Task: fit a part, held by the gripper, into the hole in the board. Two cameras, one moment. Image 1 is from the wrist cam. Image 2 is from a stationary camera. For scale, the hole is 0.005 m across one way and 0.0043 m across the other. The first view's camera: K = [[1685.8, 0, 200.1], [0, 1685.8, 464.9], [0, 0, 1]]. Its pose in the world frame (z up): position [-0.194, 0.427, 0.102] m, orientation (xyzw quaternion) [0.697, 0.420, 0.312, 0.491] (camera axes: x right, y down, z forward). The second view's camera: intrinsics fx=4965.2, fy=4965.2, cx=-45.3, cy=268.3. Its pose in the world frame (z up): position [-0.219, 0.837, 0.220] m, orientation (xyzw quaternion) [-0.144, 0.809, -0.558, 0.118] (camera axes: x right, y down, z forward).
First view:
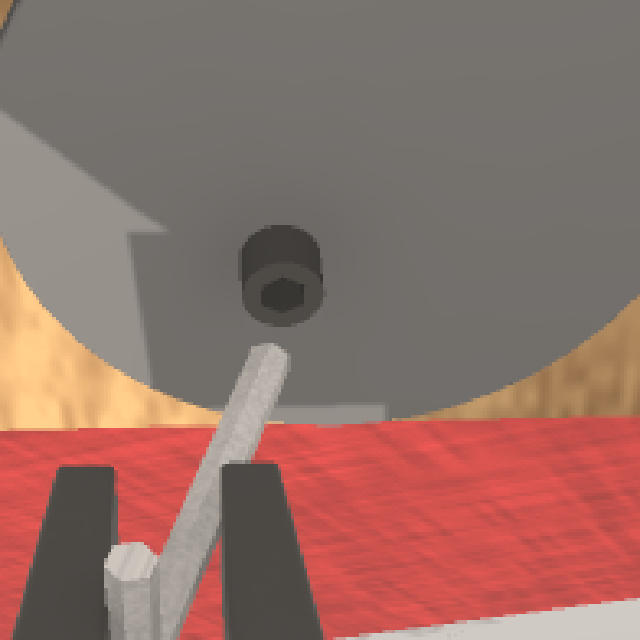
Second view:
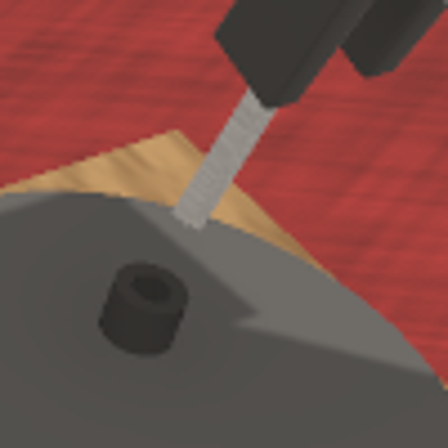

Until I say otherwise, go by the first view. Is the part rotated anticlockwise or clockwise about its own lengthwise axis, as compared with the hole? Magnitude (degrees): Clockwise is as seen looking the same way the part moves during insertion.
Clockwise, 1°
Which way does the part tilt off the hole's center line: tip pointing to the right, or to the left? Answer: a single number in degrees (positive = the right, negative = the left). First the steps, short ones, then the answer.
Tip at [271, 357]
30 mm back along its center line: [174, 583]
If it were straight, that would be at [288, 593]
The difference has a component of 112.8 px to the left
At about 11.65 px/mm, that's 112.8 / 11.65 = 9.7 mm
Its rear end leans asin(9.7 / 30) = 19° that way, so its tip points to the right
So: 19
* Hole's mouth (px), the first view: [283, 295]
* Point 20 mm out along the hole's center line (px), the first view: [294, 434]
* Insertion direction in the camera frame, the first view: [-0.02, -0.72, 0.70]
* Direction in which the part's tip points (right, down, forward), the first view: [0.30, -0.69, 0.66]
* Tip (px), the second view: [186, 220]
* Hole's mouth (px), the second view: [151, 288]
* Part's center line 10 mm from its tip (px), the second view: [233, 145]
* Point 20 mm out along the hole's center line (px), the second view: [205, 147]
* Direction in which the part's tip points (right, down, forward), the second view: [-0.48, 0.79, 0.38]
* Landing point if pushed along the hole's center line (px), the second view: [162, 284]
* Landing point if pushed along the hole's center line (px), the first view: [266, 296]
